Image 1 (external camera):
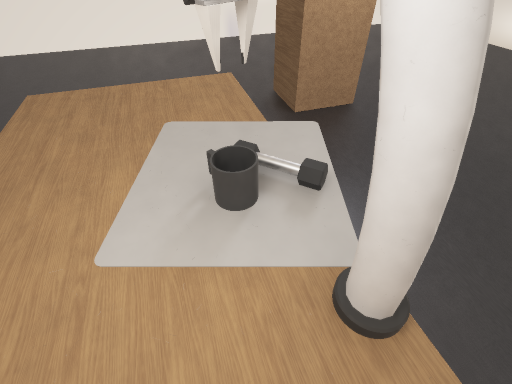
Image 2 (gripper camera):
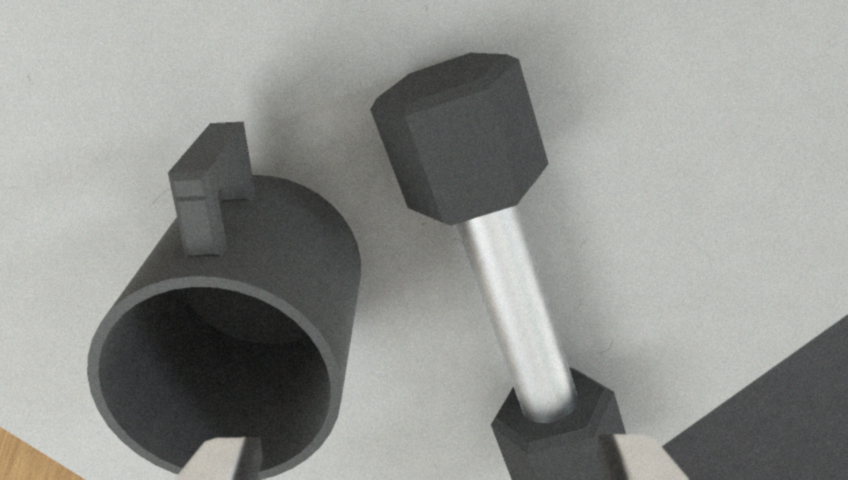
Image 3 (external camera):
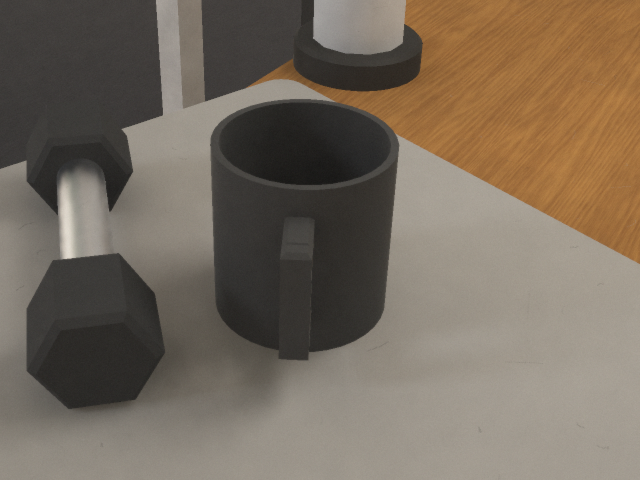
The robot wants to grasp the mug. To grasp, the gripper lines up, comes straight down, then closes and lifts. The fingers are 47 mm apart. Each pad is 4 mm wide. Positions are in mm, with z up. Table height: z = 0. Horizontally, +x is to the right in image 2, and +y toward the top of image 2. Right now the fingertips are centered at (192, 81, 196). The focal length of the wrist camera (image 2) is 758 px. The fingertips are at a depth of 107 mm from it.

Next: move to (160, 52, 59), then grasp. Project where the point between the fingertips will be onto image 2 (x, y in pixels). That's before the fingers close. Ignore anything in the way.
(325, 224)

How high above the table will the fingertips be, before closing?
59 mm

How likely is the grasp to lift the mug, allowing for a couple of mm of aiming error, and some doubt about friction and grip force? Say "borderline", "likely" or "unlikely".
unlikely
